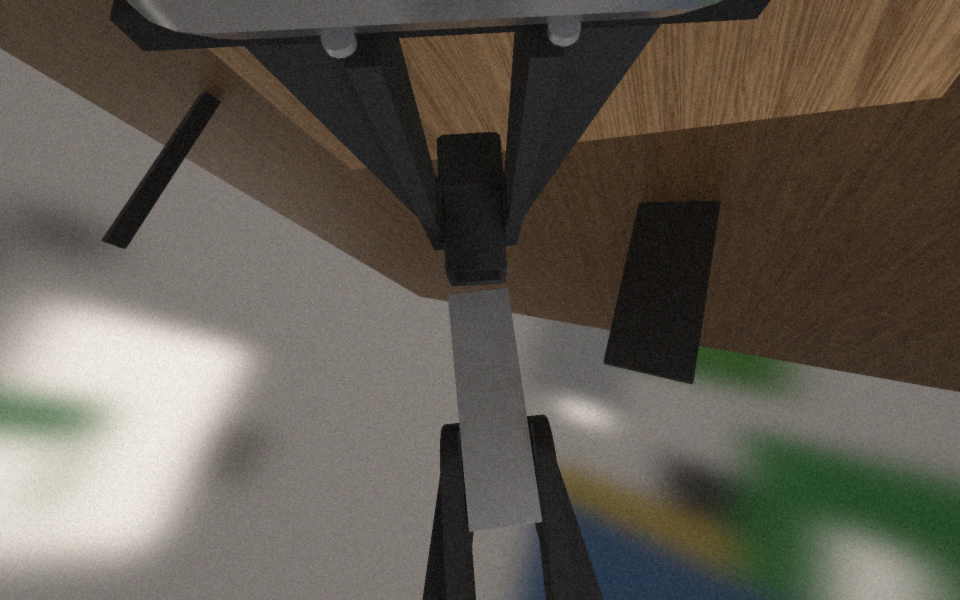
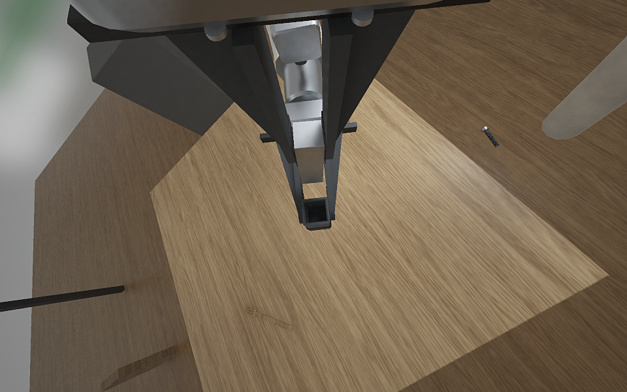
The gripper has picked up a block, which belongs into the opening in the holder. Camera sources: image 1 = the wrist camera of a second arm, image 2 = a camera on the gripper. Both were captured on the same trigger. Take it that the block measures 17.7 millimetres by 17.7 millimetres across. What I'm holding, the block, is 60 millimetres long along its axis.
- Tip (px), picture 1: (478, 298)
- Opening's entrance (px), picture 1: (477, 277)
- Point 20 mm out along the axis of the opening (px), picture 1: (480, 325)
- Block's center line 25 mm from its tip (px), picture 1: (488, 379)
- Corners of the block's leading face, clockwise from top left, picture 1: (447, 293), (507, 286), (505, 303), (454, 309)
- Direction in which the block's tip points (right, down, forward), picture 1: [-0.12, -0.95, 0.28]
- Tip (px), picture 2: (311, 173)
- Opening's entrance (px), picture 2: (315, 211)
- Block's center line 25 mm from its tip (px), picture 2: (310, 160)
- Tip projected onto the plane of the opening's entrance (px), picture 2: (312, 178)
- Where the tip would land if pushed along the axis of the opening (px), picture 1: (476, 253)
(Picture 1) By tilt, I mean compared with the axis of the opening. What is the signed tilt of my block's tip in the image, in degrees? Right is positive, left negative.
-3°
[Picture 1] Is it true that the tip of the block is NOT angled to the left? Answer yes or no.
no
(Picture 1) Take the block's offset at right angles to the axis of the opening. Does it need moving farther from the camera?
Yes.
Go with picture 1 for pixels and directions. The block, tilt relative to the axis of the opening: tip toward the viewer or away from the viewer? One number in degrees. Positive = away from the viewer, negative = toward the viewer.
5
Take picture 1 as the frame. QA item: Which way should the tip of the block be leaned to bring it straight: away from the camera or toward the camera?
The tip should be leaned 5° toward the camera.
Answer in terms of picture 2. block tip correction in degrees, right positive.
3
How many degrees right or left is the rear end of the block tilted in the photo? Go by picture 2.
3° right.
